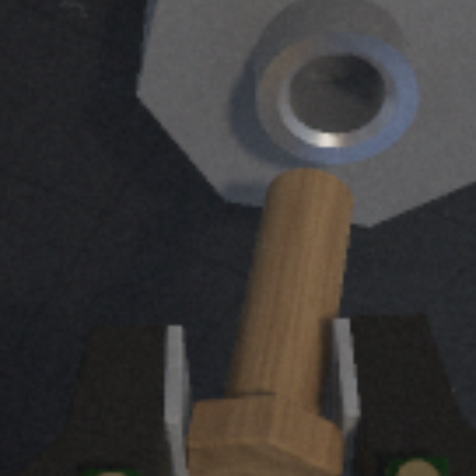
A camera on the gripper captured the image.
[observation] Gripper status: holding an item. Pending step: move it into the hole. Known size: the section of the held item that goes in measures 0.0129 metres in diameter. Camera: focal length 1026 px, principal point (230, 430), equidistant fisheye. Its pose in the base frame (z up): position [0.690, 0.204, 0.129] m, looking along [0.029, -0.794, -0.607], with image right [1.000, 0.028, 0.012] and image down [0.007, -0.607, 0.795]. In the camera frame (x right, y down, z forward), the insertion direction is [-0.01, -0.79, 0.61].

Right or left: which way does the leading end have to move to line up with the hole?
right

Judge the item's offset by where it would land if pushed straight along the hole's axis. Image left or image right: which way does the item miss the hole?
Image left

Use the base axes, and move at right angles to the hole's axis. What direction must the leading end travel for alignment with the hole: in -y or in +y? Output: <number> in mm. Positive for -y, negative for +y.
-10.7

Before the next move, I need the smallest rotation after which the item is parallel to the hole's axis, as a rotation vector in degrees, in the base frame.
[-9, 11, 0]

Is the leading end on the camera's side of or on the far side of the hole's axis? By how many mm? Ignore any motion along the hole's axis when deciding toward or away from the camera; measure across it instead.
far side, 9.8 mm

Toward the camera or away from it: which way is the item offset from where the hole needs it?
Away

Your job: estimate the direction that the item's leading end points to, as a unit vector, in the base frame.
[0.18, 0.16, -0.97]

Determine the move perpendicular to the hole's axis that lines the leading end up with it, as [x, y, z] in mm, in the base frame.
[3.7, 10.7, 0.0]

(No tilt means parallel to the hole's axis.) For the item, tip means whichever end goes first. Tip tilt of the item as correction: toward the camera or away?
As correction, the tip should be tilted 7° away from the camera.

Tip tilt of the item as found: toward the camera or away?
As found, the tip is tilted 7° toward the camera.

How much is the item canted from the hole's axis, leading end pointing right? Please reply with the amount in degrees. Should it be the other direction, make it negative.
12

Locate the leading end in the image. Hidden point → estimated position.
(311, 191)

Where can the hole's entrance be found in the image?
(338, 100)

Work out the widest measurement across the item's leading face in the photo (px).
66 px

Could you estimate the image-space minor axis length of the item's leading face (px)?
44 px

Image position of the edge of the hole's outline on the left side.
(288, 106)

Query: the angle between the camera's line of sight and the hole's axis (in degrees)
35 degrees

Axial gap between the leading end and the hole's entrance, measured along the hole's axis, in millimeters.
8.5 mm

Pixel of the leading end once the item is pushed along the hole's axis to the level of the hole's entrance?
(307, 156)
